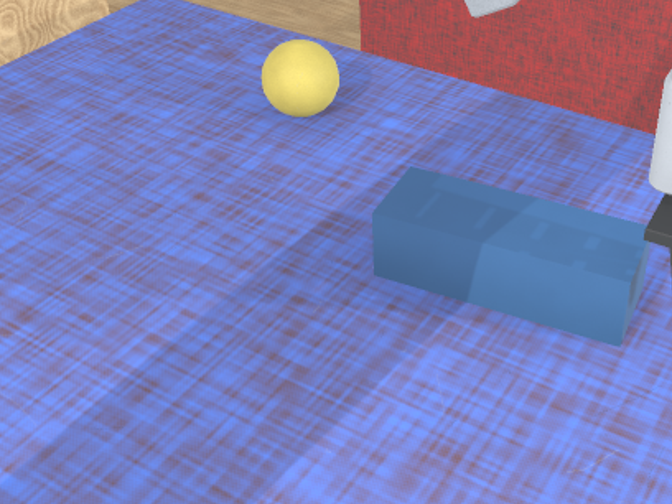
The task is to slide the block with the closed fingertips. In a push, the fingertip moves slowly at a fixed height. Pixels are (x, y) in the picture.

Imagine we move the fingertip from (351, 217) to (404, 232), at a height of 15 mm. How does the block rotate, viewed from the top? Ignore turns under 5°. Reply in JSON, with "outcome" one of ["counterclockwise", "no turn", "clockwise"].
{"outcome": "no turn"}
